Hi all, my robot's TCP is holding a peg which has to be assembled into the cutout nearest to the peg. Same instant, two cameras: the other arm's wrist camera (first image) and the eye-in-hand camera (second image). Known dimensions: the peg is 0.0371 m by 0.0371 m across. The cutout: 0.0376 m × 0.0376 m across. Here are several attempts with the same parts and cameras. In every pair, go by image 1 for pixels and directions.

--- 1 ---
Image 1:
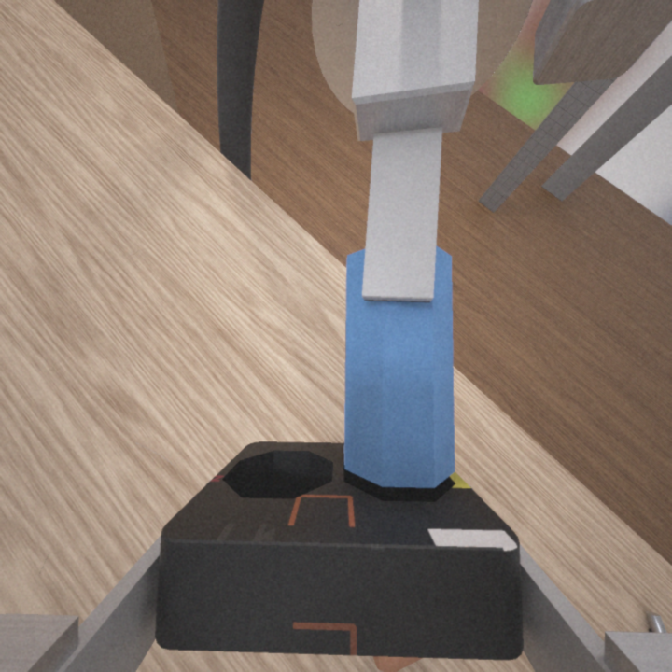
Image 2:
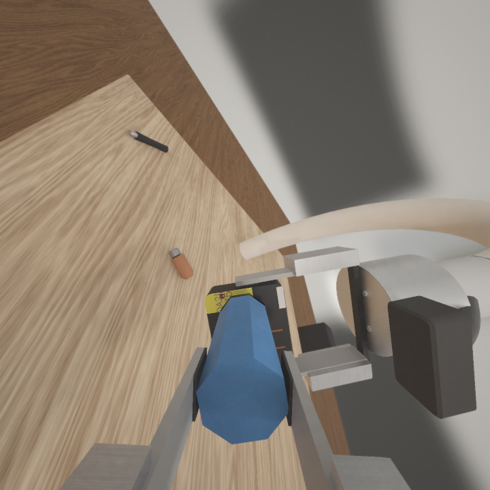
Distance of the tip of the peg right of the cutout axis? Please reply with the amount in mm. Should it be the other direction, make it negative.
0
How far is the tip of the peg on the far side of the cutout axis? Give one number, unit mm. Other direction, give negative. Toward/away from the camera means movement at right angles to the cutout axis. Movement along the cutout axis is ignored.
0
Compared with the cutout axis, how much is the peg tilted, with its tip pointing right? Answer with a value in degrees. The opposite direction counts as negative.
0
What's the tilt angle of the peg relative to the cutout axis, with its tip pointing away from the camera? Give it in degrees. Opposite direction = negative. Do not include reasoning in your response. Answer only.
0

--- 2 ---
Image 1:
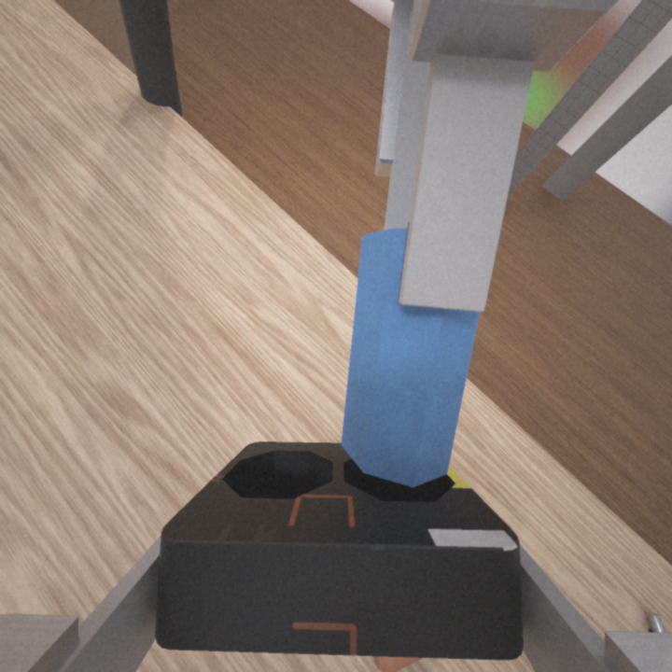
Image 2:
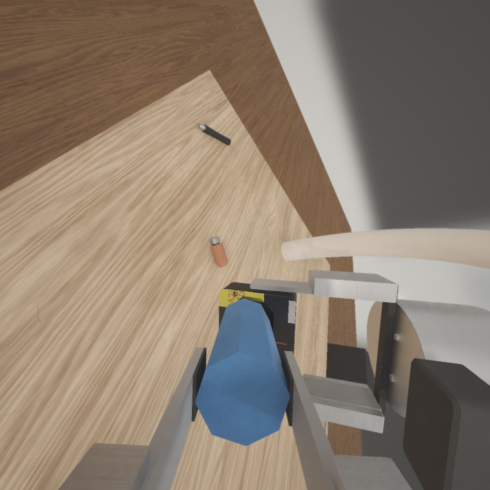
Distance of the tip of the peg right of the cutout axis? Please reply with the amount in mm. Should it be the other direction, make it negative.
-1
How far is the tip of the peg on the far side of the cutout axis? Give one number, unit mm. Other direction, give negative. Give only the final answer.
3
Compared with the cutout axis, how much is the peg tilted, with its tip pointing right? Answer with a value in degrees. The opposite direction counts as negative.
-8
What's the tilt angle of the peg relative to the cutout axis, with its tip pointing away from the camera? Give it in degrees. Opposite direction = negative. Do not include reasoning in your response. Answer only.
14

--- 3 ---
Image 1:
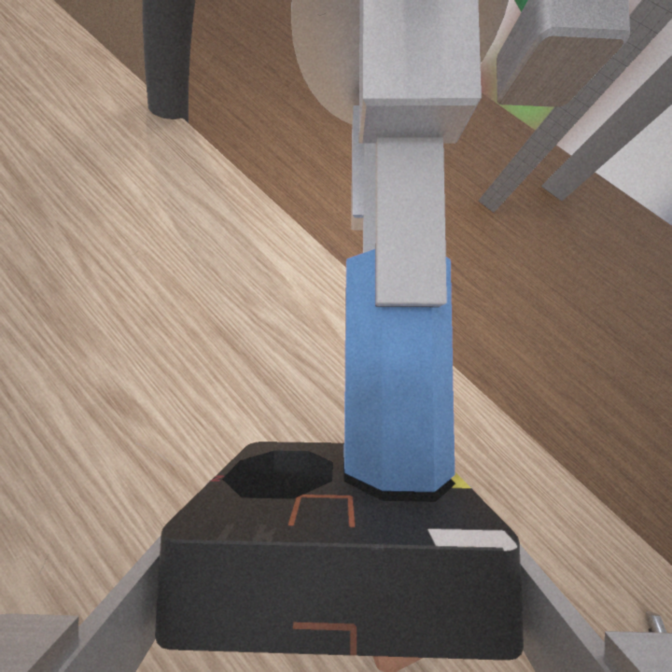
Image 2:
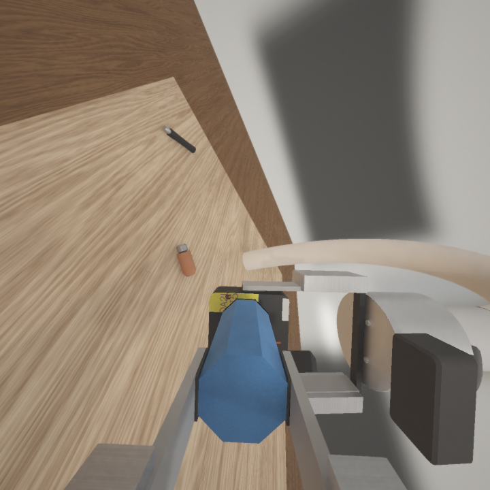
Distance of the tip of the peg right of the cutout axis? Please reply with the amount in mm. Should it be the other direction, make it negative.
0
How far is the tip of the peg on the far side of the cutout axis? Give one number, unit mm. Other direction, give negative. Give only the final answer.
0
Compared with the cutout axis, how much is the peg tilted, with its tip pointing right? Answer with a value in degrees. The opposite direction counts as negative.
0
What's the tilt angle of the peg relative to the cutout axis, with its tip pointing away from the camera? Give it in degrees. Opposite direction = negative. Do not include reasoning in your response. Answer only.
0

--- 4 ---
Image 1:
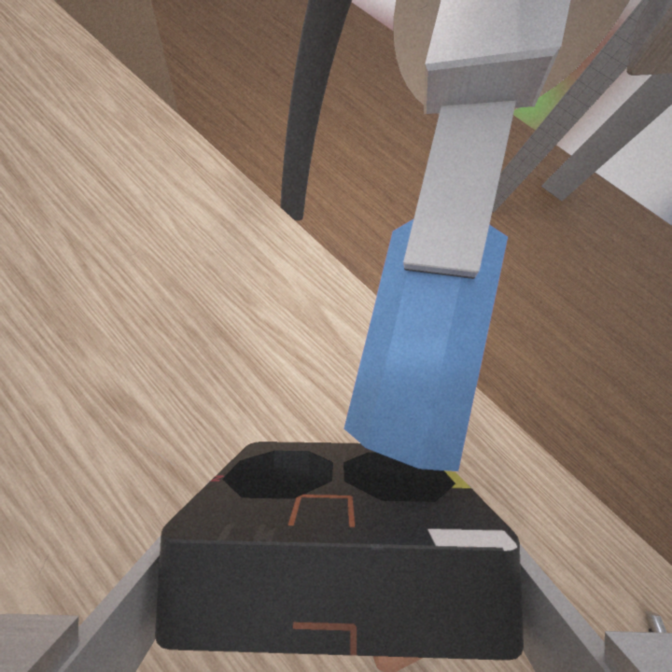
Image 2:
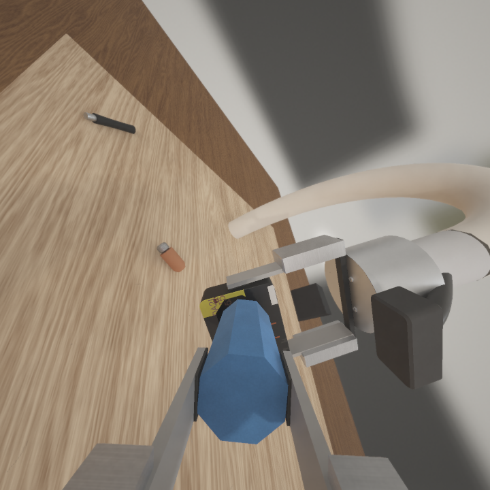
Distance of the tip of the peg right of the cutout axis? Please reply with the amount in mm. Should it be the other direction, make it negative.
1
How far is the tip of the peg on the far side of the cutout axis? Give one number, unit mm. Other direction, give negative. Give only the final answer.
-5
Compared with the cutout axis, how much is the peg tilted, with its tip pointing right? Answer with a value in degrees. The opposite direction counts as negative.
-13
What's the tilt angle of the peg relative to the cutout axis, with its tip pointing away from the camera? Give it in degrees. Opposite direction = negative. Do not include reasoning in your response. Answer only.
-4

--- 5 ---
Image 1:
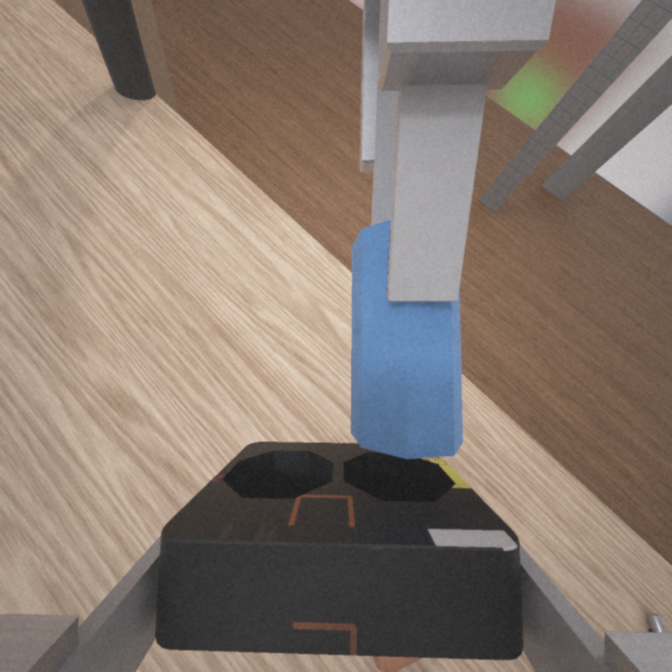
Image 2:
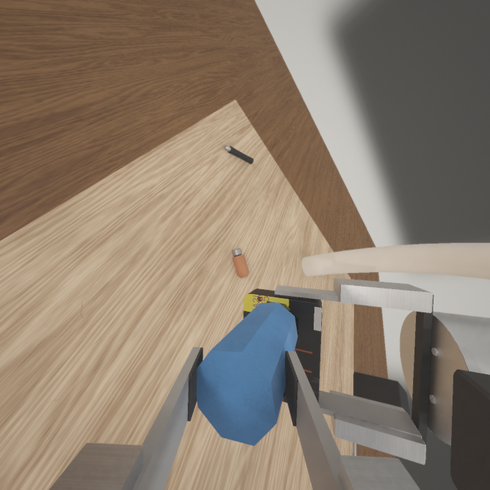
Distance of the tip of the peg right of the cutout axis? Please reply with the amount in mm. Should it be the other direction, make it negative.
3
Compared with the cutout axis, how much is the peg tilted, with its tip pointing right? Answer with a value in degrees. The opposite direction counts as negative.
0
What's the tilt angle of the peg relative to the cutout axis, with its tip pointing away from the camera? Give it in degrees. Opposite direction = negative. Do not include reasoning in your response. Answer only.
0
